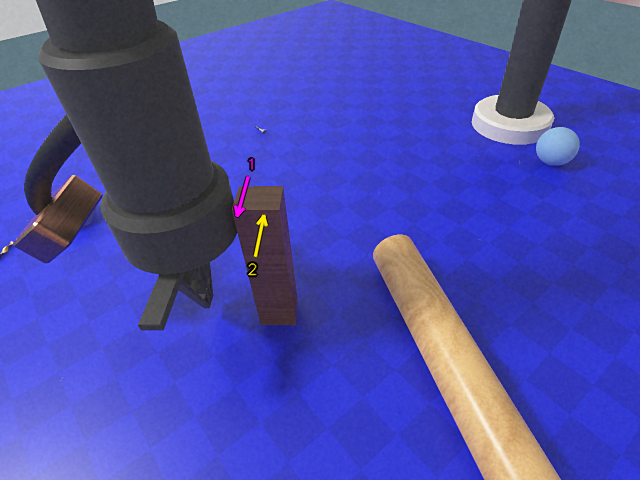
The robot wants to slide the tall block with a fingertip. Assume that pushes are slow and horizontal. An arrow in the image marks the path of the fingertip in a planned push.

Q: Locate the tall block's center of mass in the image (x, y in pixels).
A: [270, 263]
